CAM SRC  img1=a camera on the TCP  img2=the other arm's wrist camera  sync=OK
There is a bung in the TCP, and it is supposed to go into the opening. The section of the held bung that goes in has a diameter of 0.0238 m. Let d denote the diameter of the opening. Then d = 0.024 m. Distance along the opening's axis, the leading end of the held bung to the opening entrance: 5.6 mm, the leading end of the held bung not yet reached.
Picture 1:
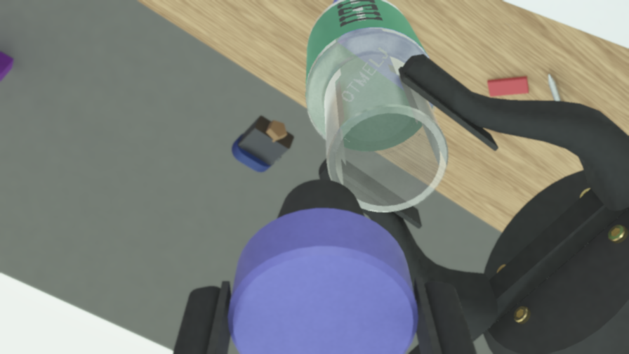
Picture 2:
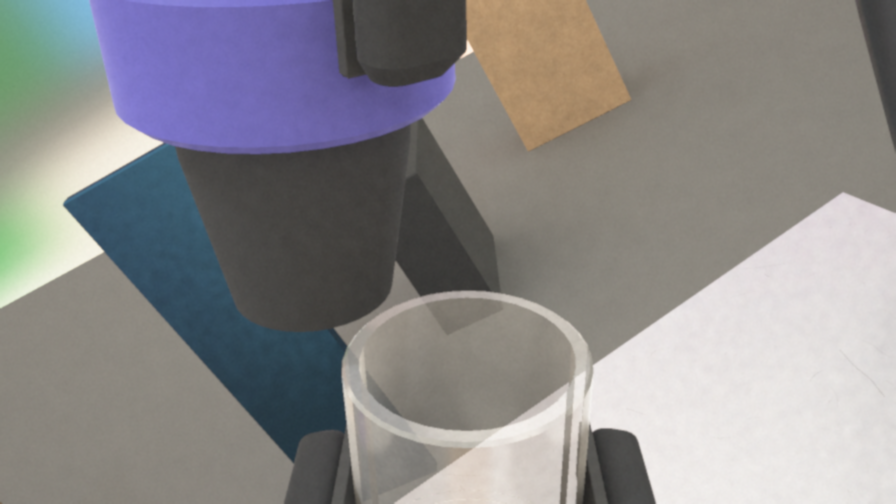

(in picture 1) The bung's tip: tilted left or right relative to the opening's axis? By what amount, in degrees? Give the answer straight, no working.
0.0°
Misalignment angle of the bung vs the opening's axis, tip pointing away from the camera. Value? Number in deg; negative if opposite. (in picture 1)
0.0
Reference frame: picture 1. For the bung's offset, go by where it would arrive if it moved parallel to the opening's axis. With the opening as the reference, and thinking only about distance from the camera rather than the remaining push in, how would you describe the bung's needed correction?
Closer to the camera
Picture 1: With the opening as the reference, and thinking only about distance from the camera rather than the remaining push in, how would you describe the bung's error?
Further from the camera than the target
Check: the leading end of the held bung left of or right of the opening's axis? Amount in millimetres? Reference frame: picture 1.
Left, 16.7 mm
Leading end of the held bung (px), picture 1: [320, 213]
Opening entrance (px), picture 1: [387, 161]
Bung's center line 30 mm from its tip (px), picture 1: [322, 301]
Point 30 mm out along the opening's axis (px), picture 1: [406, 237]
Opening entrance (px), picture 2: [467, 356]
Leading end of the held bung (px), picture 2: [314, 286]
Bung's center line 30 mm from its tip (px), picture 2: [282, 24]
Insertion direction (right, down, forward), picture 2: [0.02, 0.87, 0.50]
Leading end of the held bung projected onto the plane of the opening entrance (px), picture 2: [318, 325]
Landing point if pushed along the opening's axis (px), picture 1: [320, 200]
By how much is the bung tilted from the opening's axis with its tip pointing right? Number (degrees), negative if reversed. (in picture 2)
0.0
